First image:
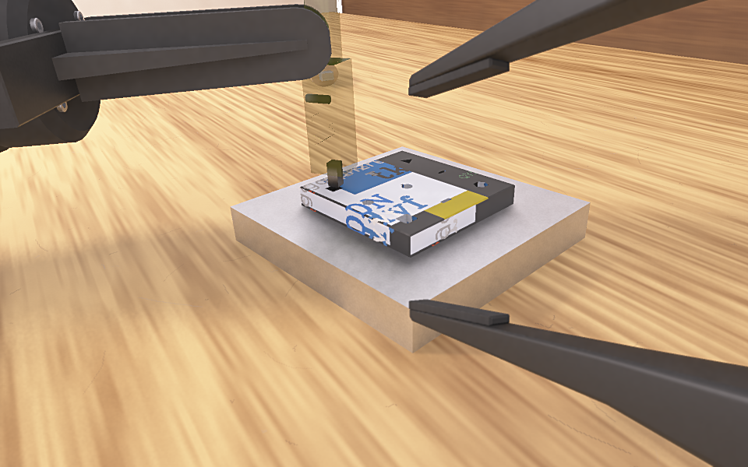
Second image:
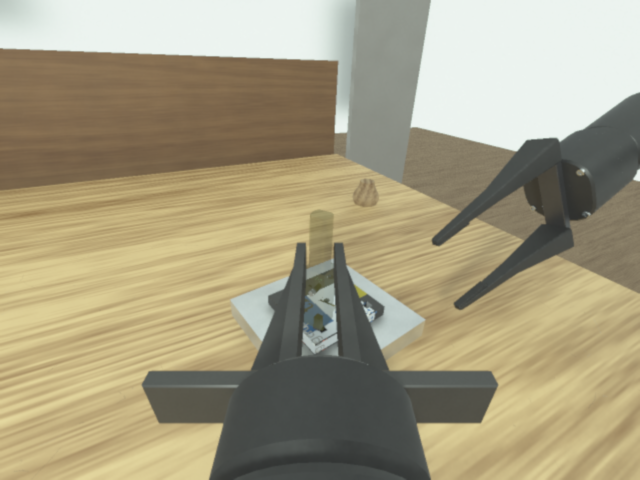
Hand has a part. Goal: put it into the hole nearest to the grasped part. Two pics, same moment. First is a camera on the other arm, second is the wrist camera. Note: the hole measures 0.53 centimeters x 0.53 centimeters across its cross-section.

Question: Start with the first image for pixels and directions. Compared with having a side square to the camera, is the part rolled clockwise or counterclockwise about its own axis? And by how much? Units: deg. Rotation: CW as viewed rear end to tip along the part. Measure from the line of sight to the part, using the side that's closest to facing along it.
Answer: Hard to tell from this view: somewhere between 61 degrees clockwise and 20 degrees clockwise. I'd look again from closer, or from another side.

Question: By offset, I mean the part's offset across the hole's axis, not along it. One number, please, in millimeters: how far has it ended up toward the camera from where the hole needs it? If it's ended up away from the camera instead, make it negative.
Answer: -2.9 mm

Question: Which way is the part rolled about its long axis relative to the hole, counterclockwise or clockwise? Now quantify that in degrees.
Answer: Can't tell exactly from this view: somewhere between 16 degrees counterclockwise and 50 degrees counterclockwise. I'd look again from closer, or from another side.

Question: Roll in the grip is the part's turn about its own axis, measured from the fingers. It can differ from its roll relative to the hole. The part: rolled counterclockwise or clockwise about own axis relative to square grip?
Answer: Clockwise
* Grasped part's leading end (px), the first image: x=336, y=185
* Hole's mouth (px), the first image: x=334, y=188
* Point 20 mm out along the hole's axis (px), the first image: x=330, y=140
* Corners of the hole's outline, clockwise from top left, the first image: x=324, y=188, x=335, y=184, x=343, y=188, x=333, y=191
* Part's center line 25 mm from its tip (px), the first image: x=331, y=125
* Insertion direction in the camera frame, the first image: [0.04, 0.89, 0.46]
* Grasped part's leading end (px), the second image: x=317, y=327
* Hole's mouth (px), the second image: x=322, y=329
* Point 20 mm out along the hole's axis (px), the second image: x=323, y=305
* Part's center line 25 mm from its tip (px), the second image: x=318, y=298
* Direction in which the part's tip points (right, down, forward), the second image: [-0.03, 0.87, 0.49]
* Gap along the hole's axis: 0.2 mm
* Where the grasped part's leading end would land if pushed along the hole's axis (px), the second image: x=317, y=328
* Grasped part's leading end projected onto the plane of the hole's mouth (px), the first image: x=336, y=185

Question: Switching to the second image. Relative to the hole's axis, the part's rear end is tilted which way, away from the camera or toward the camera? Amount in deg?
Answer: 0 degrees
